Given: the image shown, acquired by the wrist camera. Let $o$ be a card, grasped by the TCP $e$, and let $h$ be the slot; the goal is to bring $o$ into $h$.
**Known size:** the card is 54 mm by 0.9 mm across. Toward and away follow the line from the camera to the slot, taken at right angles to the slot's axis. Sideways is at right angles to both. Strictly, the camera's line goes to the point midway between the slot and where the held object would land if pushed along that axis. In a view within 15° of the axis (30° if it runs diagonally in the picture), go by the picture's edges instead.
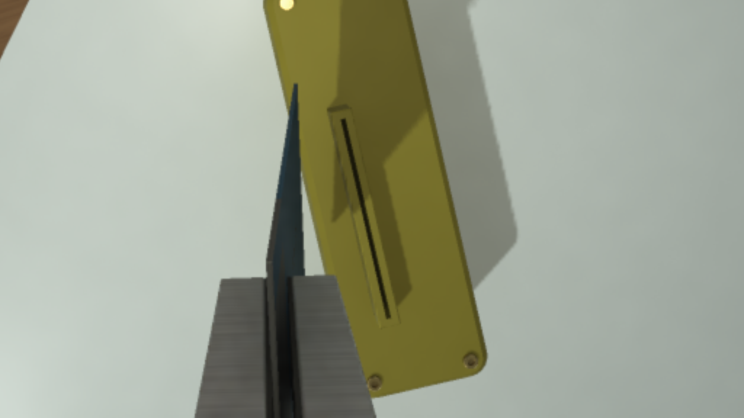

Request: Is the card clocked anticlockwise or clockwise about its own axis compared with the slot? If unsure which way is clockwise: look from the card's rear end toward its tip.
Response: clockwise

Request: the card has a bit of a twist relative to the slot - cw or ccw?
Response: cw

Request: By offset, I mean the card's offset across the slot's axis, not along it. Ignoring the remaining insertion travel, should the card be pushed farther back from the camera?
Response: Yes.

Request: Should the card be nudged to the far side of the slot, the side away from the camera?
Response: Yes

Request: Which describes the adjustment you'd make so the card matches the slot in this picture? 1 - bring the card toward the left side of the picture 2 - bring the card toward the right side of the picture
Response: 2

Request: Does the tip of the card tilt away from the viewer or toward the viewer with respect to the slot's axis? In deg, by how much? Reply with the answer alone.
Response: 6° toward

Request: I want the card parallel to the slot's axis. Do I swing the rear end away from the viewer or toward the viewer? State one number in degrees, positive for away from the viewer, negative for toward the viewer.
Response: -6

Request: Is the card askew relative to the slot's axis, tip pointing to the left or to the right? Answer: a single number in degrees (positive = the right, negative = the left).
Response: 10

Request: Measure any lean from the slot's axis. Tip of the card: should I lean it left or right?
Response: Left.
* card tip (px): (299, 189)
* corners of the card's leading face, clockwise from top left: (294, 89), (297, 89), (305, 284), (301, 284)
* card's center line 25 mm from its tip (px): (295, 236)
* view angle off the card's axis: 23°
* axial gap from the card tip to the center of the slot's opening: 13 mm
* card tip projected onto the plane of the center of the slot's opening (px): (296, 177)
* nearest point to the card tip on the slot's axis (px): (374, 233)
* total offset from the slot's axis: 21 mm
